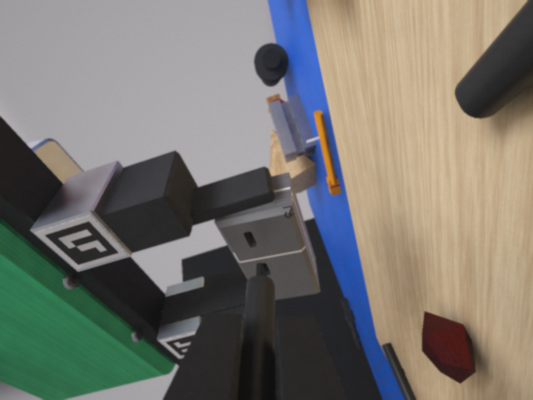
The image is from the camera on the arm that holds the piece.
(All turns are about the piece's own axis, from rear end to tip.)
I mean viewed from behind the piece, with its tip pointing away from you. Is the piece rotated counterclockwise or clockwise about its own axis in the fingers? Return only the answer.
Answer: Counterclockwise
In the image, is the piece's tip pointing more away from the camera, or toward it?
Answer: Away
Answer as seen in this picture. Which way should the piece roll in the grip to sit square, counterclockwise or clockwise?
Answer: Clockwise
